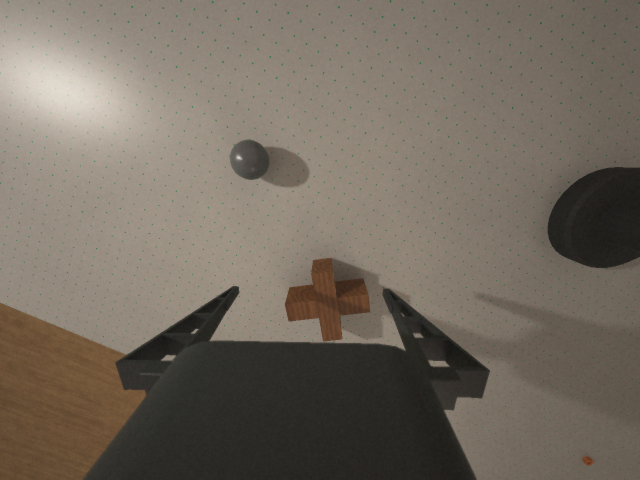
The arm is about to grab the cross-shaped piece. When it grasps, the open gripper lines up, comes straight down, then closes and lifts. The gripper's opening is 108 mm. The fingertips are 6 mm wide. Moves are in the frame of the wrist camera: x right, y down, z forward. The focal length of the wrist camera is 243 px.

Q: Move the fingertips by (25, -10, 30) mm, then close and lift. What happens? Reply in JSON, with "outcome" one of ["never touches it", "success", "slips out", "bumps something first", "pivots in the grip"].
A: {"outcome": "never touches it"}

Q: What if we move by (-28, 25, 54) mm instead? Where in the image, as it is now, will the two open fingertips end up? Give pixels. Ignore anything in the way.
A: (229, 304) and (339, 306)

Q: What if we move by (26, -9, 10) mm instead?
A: (276, 275) and (412, 277)

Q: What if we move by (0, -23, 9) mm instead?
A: (242, 257) and (379, 259)

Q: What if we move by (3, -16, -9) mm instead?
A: (240, 270) and (390, 272)
